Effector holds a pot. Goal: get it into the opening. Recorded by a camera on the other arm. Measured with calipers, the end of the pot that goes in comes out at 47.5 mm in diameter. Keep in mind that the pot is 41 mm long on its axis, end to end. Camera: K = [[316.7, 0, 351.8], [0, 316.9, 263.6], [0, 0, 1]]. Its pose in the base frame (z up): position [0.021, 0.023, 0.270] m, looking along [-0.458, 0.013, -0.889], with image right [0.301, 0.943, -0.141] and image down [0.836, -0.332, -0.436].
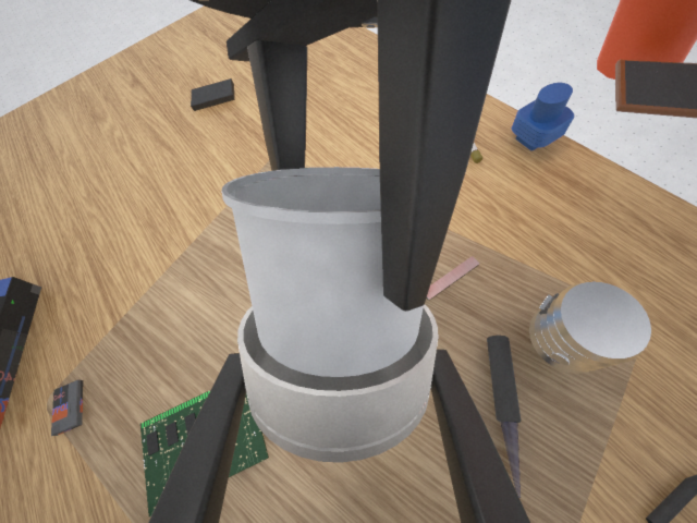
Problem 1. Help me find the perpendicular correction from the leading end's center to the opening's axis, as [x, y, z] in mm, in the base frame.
[0.0, 0.0, 0.0]
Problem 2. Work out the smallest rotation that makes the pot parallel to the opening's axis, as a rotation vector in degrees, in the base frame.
[0, 0, 0]
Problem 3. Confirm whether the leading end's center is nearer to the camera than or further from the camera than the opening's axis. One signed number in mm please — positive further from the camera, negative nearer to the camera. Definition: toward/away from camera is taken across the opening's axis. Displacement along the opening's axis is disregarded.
0.0
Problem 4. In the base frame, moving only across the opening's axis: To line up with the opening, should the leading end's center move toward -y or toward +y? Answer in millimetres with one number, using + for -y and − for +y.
0.0
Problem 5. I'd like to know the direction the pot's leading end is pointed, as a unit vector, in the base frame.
[0.56, -0.31, -0.77]
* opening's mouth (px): (339, 319)
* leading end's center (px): (339, 318)
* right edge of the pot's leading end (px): (416, 317)
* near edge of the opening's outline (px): (339, 390)
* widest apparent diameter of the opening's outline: 188 px
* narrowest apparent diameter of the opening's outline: 113 px
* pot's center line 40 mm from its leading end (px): (338, 184)
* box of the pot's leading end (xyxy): [258, 281, 418, 376]
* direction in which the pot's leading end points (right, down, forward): [-0.01, 0.91, 0.42]
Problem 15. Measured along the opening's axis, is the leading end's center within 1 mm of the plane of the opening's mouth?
yes
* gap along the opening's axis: 0.2 mm
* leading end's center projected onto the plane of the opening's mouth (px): (339, 319)
